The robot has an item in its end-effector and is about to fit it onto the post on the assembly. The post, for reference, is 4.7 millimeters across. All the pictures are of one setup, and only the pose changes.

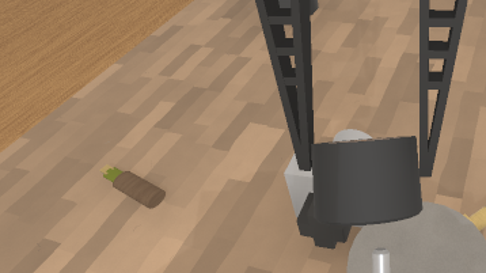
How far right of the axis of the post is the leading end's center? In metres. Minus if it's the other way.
-0.0030

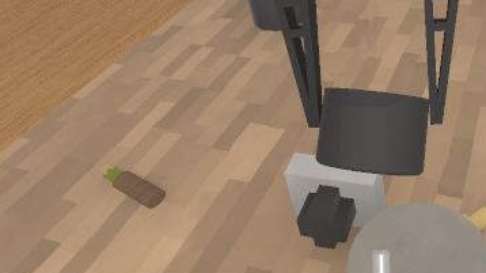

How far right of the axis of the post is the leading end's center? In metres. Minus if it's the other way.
-0.0027

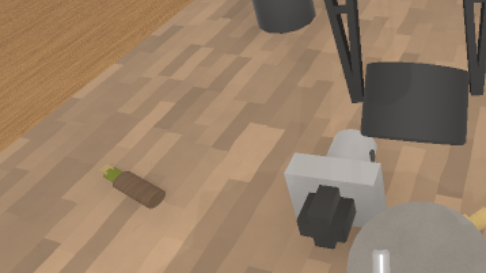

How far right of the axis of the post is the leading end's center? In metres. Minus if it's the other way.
+0.0098

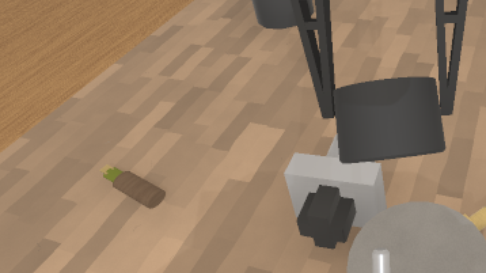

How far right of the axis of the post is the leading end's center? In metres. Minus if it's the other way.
+0.0041

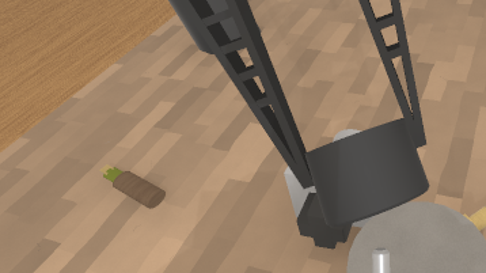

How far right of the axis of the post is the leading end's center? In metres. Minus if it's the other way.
-0.0001

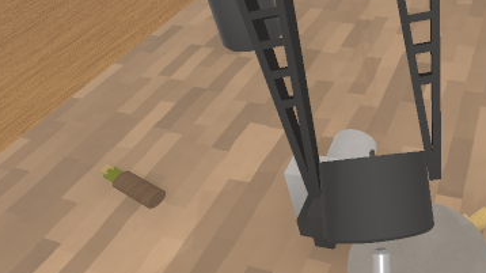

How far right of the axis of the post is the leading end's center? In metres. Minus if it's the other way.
-0.0001

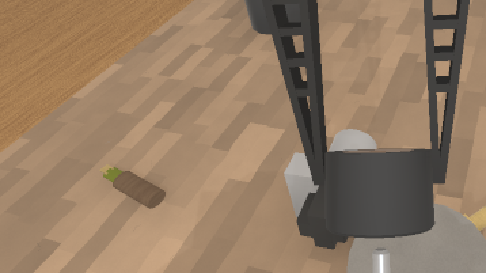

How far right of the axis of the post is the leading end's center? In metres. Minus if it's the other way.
0.0000

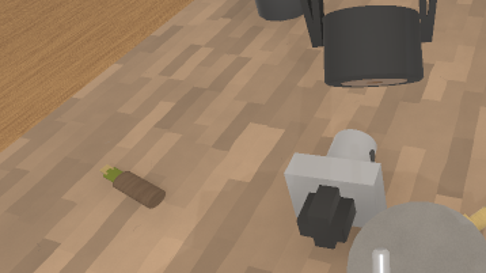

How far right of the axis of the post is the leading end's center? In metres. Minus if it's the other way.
-0.0007
